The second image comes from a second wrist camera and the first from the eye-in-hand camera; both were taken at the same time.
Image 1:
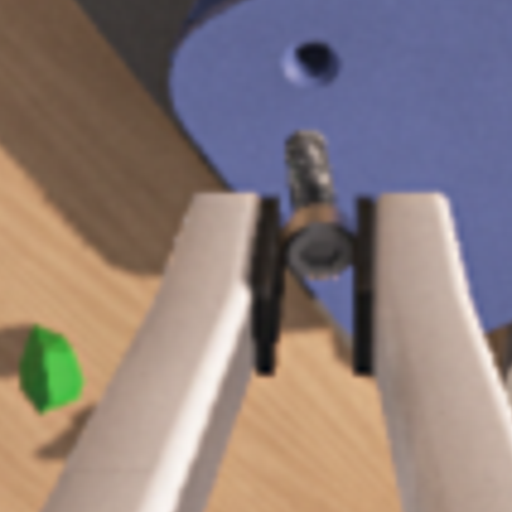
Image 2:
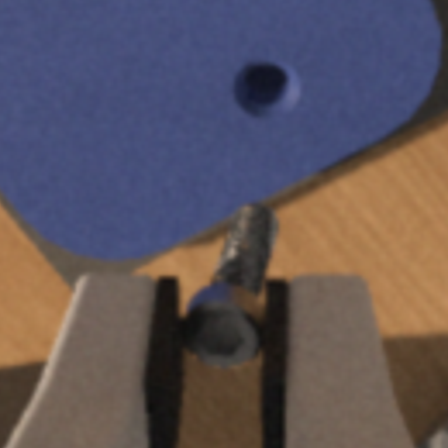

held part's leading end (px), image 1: (304,145)
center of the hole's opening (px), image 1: (311,63)
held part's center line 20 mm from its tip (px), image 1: (317,234)
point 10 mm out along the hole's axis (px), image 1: (306,96)
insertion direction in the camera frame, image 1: [0.08, -0.63, 0.77]
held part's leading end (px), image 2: (256,222)
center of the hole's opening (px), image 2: (266,88)
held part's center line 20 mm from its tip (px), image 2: (226,317)
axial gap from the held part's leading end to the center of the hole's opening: 28.2 mm
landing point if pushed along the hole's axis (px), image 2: (257,108)
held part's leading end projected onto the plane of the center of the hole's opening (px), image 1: (318,47)

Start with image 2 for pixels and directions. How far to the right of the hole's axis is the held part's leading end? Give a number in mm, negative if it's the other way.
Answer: -1.2

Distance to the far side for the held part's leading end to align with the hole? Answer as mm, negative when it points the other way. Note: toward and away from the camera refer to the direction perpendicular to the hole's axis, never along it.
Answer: -2.9

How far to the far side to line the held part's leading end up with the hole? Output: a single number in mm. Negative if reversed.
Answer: -2.9

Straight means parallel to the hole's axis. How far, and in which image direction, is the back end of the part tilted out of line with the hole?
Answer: 9° to the left

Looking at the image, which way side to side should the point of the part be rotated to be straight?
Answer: Left

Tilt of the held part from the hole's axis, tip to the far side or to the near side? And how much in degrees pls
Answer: far side, 1 degree

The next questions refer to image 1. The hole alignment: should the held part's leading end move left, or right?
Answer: left

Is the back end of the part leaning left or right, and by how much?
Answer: Right, 9°

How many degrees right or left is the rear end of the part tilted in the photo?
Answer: 9° right.
